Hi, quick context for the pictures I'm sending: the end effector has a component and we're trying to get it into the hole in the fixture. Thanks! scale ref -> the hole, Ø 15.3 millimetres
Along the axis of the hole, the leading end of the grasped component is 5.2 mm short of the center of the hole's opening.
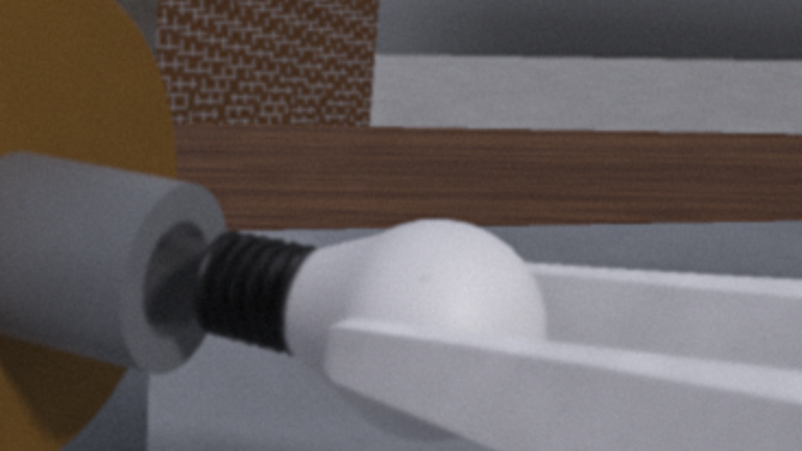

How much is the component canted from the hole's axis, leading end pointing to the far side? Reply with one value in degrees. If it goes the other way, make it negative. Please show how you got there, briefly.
Leading end at (220, 282)
20 mm back along its center line: (357, 314)
If it were straight, that would be at (358, 312)
The difference has a component of 0.7 px to the near side
At about 3.62 px/mm, that's 0.7 / 3.62 = 0.2 mm
Its back end leans asin(0.2 / 20) = 1° that way, so its leading end points to the far side
Final answer: 1
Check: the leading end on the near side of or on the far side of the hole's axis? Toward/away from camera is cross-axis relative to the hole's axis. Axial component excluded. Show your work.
Leading end at (220, 282), hole at (176, 280)
Gap along the axis ≈ 5.2 mm
Pushed straight in, it lands at (186, 274)
Its miss has a component of 7.9 px to the far side
Scale that way ≈ 4.06 px/mm
Offset = 7.9 / 4.06 = 1.9 mm
Final answer: Far side
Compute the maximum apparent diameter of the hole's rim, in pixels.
121 px
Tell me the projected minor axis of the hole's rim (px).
62 px
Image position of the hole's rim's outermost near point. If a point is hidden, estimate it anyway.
(145, 273)
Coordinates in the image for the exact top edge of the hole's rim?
(189, 221)
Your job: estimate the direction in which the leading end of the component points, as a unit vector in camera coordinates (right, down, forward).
[-0.80, -0.28, 0.54]
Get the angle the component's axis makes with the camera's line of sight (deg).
59°
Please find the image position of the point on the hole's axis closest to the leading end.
(210, 288)
